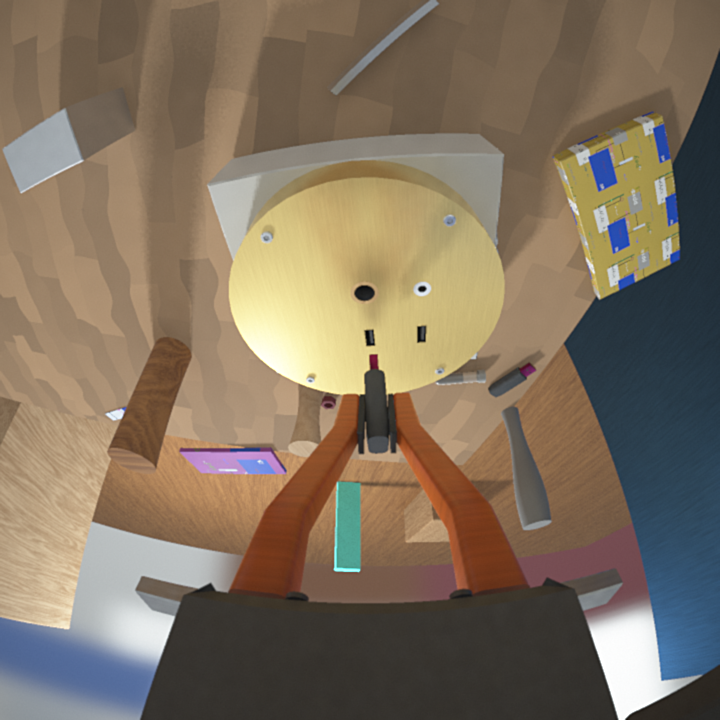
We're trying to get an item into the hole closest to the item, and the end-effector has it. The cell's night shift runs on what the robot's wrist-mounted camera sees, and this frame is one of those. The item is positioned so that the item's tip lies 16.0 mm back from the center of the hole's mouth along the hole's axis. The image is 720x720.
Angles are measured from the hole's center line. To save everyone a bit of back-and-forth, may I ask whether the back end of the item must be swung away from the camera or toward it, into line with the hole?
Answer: Away

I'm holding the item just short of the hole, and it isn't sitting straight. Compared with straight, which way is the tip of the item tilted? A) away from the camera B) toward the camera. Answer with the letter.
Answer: A

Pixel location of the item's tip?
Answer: x=373, y=362

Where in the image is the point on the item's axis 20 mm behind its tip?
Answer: x=375, y=392

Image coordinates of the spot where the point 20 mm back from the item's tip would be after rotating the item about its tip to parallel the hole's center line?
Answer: x=374, y=393

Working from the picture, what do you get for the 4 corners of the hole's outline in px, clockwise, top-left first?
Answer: x=364, y=329, x=373, y=329, x=375, y=345, x=366, y=346

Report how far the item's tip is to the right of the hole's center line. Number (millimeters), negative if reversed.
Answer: 1.5

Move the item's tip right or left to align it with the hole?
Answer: left

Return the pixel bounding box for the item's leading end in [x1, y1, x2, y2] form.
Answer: [368, 353, 378, 370]

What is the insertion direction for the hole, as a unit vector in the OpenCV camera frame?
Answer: [0.00, -0.74, 0.67]

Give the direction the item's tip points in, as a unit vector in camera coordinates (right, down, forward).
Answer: [-0.02, -0.71, 0.70]

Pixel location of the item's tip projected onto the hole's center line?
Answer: x=370, y=360

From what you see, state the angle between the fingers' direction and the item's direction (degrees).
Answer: 20 deg

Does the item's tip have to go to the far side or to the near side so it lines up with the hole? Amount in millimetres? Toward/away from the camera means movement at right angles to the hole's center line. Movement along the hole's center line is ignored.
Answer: near side, 1.5 mm

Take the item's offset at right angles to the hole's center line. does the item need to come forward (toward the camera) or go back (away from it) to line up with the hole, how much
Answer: forward, 1.5 mm

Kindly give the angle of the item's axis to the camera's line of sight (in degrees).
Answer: 46 deg

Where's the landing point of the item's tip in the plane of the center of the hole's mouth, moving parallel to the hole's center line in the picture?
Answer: x=372, y=339

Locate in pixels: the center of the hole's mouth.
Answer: x=369, y=338
